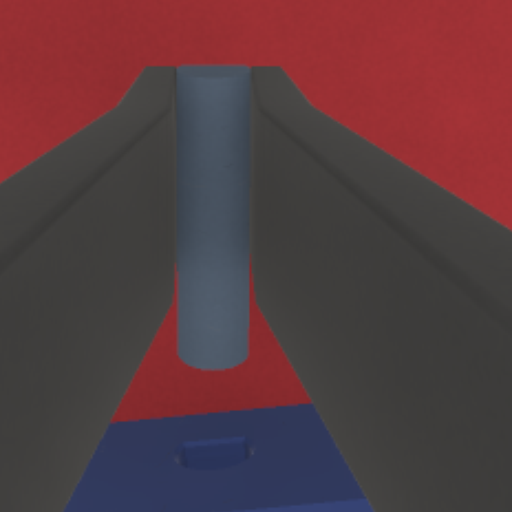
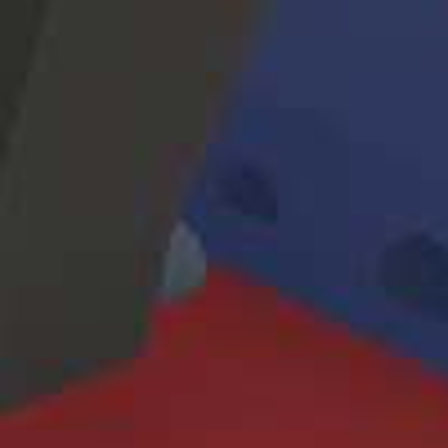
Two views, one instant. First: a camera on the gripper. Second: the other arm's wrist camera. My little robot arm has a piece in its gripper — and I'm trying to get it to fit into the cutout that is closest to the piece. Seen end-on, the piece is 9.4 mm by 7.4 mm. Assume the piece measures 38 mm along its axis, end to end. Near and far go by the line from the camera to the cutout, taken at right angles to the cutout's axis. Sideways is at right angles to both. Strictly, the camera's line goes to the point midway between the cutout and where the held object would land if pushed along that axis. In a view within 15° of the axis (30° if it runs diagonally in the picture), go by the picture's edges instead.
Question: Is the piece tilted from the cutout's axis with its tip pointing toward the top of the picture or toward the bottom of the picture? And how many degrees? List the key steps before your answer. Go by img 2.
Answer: Tip at (177, 257)
10 mm back along its center line: (118, 279)
If it were straight, that would be at (123, 294)
The difference has a component of 15.5 px toward the top of the picture
At about 8.47 px/mm, that's 15.5 / 8.47 = 1.8 mm
Its rear end leans asin(1.8 / 10) = 10° that way, so its tip points toward the bottom of the picture
=> Down, 10 degrees
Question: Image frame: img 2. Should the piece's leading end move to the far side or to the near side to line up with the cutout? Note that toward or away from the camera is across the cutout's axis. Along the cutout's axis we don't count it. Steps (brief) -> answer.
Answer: Img 2: tip at (177, 257), cutout at (245, 199)
Img 1: tip at (213, 351), cutout at (214, 450)
Let g be the gap along the axis, d the offset away from img 2's camera, and s the offset downward in img 2
s ≈ 1.1 mm
In img 2 it looks 10.7 mm out along the axis: 0.75 g + 0.66 d = 10.7
In img 1 it looks 1.1 mm across the axis (right is positive): 0.69 d - 0.73 s = 1.1
Solving: g = 11.8 mm, d = 2.8 mm
=> Near side
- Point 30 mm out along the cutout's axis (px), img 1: (191, 219)
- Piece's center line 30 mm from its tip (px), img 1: (213, 132)
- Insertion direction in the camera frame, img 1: [0.10, 1.00, -0.01]
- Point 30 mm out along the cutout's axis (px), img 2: (83, 310)
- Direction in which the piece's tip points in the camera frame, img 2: [0.71, -0.29, 0.64]
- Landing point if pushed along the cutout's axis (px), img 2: (238, 215)
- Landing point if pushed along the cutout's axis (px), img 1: (221, 439)
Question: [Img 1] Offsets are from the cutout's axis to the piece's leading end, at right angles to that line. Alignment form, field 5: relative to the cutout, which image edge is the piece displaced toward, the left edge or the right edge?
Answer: Right edge
